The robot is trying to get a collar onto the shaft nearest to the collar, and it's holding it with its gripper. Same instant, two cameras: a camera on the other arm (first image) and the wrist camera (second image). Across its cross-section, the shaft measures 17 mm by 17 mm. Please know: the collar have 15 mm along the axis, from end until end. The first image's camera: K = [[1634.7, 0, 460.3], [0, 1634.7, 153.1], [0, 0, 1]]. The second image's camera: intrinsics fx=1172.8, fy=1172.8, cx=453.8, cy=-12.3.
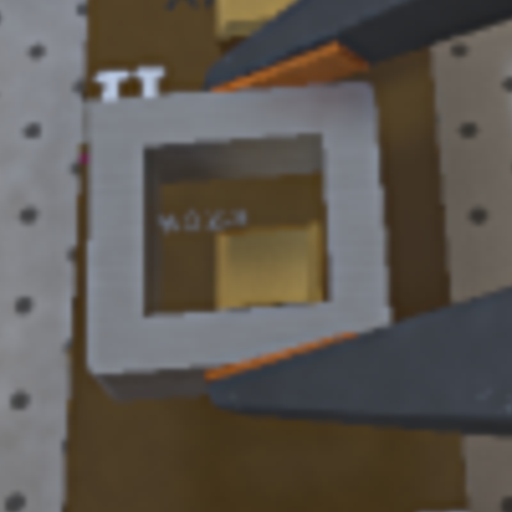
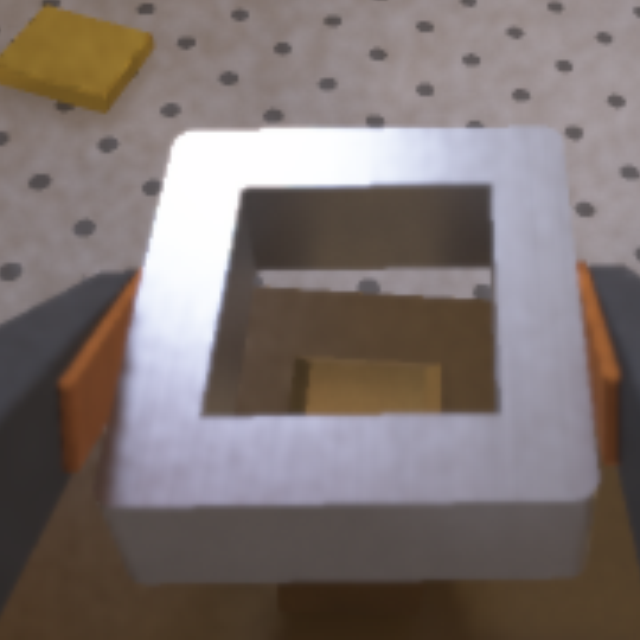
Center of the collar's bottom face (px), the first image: [248, 257]
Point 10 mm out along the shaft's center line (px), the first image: [258, 239]
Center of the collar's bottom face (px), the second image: [367, 373]
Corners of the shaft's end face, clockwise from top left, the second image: [311, 362], [424, 368], [423, 475], [300, 469]
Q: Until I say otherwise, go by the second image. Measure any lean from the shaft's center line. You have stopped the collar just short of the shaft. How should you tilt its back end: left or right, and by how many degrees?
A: Right, 7°
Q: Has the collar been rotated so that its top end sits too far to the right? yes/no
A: no
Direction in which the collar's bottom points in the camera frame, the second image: [0.01, 0.77, 0.64]
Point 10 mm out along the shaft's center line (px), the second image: [370, 363]
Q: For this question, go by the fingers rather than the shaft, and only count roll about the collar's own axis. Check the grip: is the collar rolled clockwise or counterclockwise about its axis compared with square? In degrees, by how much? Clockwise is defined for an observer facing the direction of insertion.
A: 0°
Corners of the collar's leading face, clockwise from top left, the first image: [110, 141], [378, 121], [395, 380], [107, 403]
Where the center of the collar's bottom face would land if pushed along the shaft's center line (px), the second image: [365, 396]
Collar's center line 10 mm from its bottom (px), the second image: [361, 319]
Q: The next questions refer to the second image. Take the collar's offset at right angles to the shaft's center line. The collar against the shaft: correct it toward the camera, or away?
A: toward the camera
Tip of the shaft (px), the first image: [267, 267]
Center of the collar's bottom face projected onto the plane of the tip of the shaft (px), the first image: [251, 269]
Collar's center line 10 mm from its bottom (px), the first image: [239, 234]
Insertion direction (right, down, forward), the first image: [0.03, 0.51, 0.86]
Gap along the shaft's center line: 4 mm
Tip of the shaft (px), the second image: [365, 416]
